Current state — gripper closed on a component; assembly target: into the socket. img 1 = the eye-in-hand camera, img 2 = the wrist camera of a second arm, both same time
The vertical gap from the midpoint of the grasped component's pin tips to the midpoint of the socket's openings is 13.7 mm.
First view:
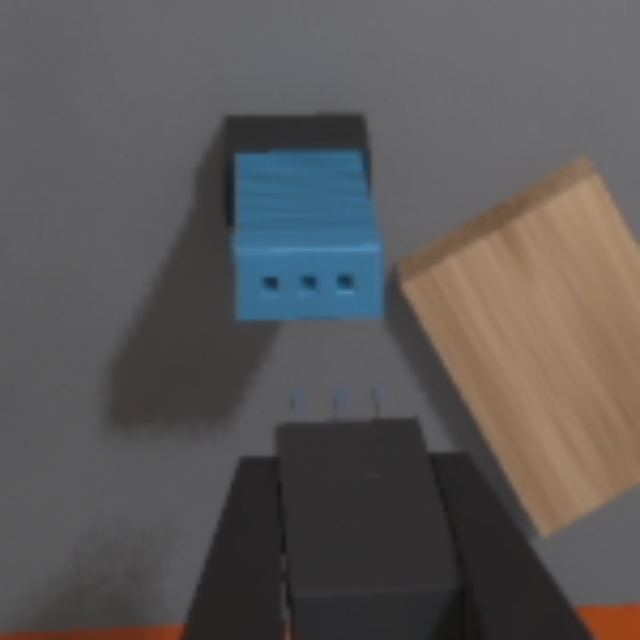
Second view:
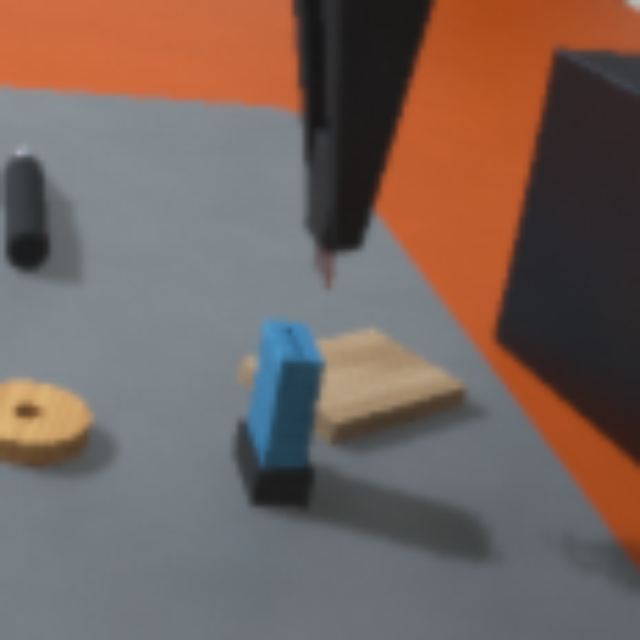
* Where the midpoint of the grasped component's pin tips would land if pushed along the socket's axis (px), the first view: [329, 318]
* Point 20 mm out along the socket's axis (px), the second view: [308, 255]
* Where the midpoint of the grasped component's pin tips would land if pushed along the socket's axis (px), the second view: [311, 335]
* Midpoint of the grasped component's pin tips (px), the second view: [321, 278]
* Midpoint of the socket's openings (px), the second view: [294, 340]
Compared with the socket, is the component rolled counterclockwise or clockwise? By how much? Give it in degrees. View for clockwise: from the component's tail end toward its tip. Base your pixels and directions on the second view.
0.0 degrees
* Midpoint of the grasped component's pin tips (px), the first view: [338, 393]
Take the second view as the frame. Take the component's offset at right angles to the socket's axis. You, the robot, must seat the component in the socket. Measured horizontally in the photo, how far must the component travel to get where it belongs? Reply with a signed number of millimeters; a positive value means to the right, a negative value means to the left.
-4 mm
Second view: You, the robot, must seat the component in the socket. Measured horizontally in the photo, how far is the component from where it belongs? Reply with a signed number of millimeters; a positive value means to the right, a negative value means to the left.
+4 mm
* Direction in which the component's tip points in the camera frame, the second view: [-0.09, 0.93, 0.34]
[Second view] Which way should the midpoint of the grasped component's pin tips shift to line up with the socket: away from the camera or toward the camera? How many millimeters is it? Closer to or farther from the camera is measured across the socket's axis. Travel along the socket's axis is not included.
Toward, 4 mm
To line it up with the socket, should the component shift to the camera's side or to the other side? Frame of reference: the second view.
the camera's side
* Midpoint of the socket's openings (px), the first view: [307, 285]
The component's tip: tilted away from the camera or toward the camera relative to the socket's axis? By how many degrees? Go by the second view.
Toward, 1.2 degrees
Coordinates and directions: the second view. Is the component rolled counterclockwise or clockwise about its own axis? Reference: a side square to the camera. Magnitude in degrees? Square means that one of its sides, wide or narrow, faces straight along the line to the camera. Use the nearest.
Unclear from this view: somewhere between 3.0 degrees counterclockwise and 51.0 degrees counterclockwise. I'd look again from closer, or from another side.
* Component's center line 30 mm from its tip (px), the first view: [377, 616]
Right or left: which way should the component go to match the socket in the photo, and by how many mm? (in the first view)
Left, 2 mm
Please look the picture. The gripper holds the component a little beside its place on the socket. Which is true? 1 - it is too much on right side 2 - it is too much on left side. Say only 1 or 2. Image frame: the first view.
1
